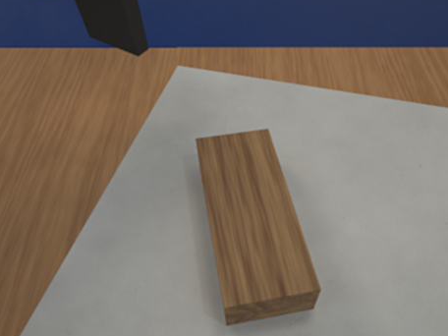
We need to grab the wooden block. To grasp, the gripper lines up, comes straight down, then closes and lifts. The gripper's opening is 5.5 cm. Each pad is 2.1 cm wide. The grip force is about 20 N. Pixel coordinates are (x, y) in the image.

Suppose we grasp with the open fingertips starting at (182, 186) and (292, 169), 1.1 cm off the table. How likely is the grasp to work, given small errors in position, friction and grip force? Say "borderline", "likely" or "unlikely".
likely
